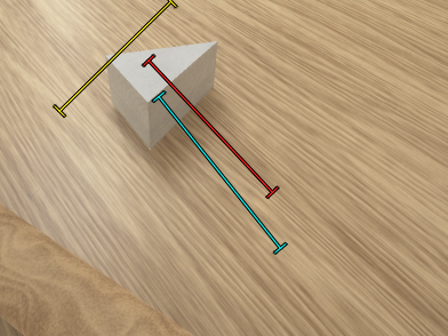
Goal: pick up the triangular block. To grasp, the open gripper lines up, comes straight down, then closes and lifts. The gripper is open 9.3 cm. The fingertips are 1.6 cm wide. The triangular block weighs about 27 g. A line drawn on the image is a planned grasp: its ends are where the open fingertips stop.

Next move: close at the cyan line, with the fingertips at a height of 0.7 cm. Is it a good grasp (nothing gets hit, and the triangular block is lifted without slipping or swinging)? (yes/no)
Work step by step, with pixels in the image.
Open fingertips: (158, 96) and (280, 248)
Way in: a finger hits the triangular block at (141, 64).
Answer: no
